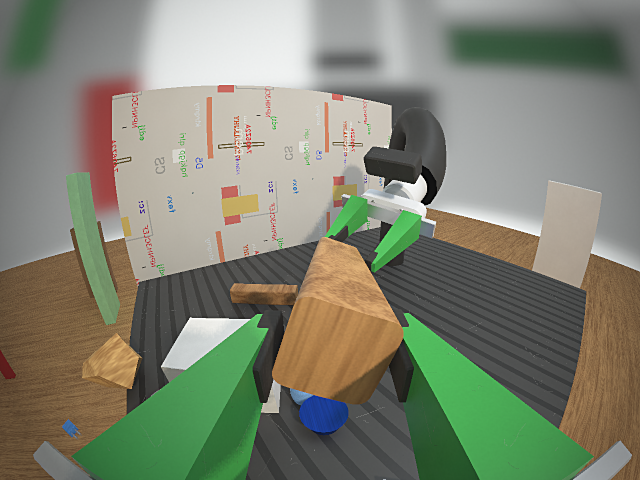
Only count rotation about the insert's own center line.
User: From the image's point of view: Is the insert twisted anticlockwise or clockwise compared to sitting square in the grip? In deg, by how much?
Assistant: 20 deg clockwise

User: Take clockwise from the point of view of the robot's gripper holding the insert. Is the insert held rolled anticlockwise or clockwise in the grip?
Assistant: Clockwise

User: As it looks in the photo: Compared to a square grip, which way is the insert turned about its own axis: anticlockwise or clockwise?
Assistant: Clockwise

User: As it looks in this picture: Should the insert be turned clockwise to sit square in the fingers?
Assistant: No
